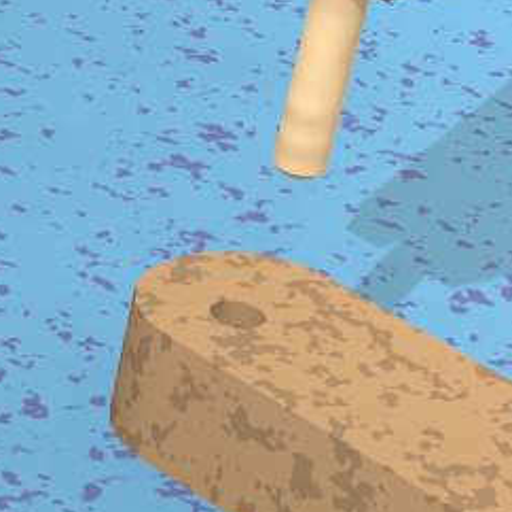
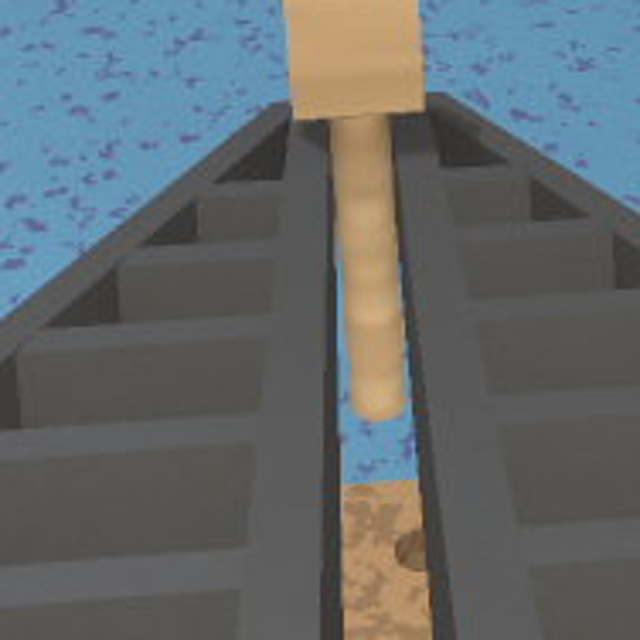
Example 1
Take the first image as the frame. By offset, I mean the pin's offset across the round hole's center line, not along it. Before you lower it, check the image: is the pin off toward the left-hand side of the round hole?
No
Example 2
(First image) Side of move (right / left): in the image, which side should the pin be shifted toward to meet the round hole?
Left
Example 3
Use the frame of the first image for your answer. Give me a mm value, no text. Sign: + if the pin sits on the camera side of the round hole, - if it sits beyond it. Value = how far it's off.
2.5
